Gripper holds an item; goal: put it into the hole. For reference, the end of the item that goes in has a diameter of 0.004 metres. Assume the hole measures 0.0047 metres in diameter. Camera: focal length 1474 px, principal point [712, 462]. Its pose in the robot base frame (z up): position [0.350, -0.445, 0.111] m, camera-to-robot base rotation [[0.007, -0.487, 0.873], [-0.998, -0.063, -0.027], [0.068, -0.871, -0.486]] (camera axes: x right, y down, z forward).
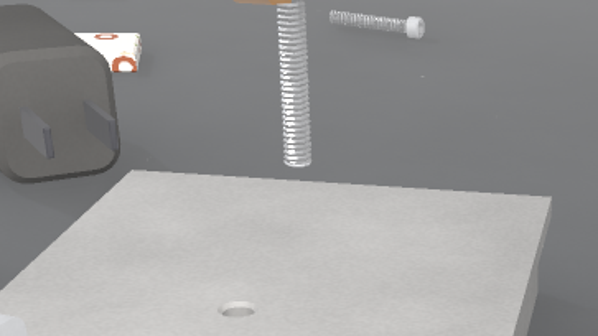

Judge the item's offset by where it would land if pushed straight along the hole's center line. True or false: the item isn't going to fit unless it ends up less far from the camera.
True
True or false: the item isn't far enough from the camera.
False
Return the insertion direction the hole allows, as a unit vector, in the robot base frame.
[0.00, 0.00, -1.00]
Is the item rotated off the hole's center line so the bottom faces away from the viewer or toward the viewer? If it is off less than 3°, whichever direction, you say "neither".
neither
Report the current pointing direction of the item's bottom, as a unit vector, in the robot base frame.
[0.02, 0.03, -1.00]
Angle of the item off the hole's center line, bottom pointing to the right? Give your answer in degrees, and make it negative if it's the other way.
-1
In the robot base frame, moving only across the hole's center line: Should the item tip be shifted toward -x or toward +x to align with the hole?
-x
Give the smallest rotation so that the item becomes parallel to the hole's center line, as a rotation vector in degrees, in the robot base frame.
[-2, 1, 0]
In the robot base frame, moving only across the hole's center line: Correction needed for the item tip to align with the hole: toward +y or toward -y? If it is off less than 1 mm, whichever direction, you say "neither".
+y
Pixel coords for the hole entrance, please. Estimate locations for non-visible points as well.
[238, 309]
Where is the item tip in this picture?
[297, 163]
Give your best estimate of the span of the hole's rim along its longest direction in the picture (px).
32 px
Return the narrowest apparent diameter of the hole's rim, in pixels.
12 px
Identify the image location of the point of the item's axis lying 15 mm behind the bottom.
[293, 61]
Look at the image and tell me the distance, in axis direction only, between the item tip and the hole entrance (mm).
22.1 mm
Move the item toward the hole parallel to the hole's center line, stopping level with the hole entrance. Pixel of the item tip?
[307, 302]
